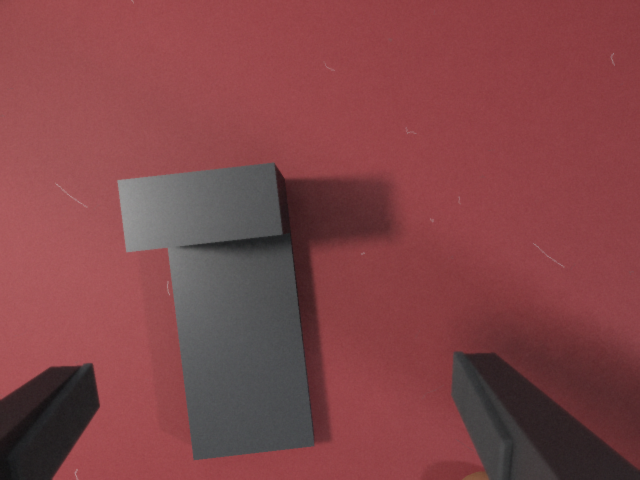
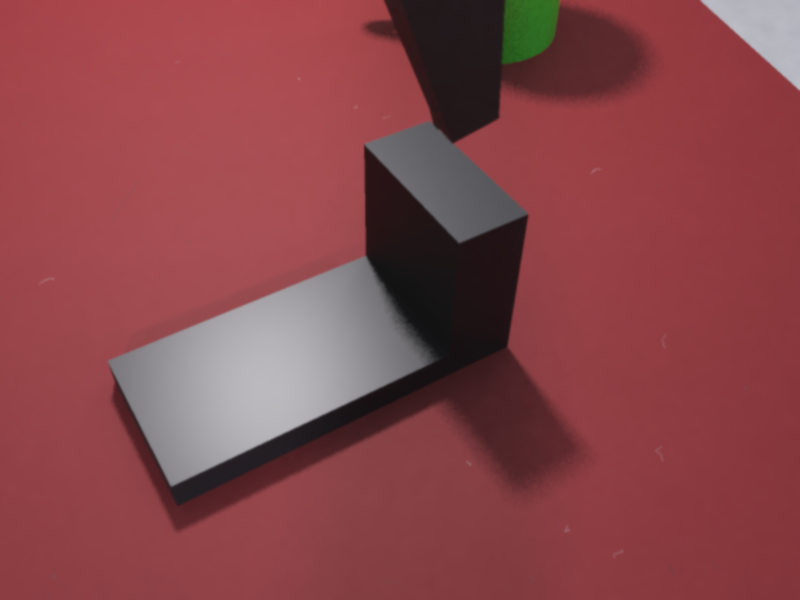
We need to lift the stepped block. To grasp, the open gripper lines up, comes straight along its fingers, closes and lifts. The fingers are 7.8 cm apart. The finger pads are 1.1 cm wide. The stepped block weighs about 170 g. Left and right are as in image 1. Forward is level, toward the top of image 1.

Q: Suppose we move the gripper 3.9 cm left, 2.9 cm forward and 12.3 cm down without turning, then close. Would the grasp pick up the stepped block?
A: Yes.

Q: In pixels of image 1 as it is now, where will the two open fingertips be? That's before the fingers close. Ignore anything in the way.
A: [124, 238] and [295, 233]

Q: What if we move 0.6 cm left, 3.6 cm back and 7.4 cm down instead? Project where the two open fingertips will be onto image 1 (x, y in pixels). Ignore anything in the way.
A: [168, 420] and [382, 414]

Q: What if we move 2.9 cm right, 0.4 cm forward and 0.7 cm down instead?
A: [233, 357] and [567, 347]
